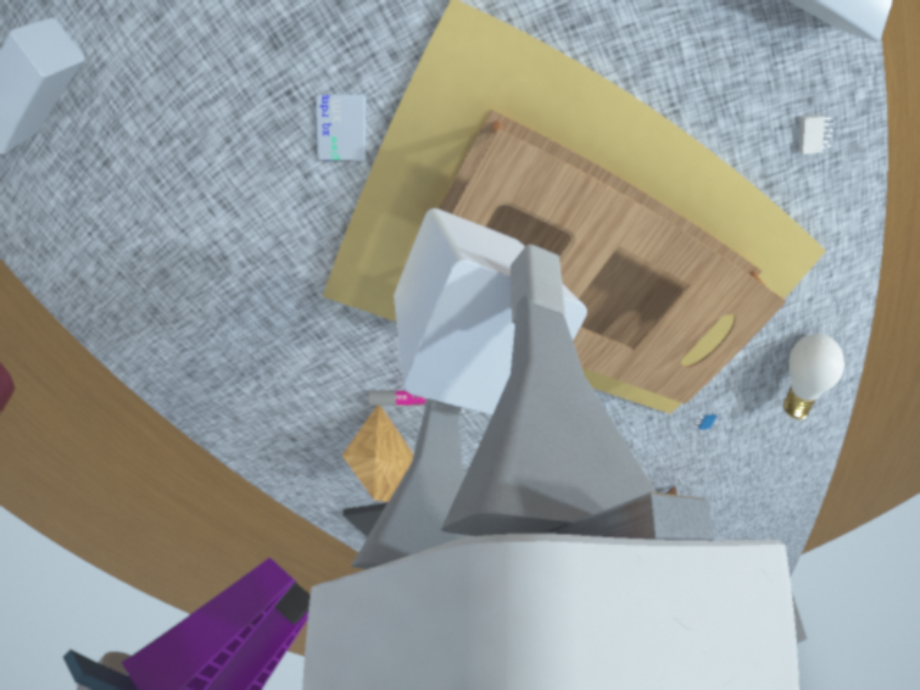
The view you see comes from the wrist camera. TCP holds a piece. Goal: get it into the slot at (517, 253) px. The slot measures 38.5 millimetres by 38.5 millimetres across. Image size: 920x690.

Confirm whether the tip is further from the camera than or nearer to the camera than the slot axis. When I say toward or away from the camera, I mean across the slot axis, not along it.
nearer
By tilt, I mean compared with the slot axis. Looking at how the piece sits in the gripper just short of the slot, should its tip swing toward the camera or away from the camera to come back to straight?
Its tip should swing 13° toward the camera.
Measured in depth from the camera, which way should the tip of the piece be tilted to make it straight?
Toward the camera
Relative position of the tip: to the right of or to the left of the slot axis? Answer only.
left
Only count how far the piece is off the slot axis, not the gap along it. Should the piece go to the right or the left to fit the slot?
It should go to the right.
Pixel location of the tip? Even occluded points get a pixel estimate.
[457, 270]
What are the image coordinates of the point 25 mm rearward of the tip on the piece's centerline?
[470, 297]
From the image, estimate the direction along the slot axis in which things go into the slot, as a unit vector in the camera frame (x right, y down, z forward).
[-0.05, -0.67, 0.74]
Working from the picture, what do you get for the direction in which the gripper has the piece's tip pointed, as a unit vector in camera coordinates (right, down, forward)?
[-0.19, -0.45, 0.87]
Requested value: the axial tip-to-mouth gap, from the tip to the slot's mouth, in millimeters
45.3
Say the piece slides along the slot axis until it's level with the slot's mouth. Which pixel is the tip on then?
[455, 212]
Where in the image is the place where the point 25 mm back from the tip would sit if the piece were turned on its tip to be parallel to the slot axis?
[459, 315]
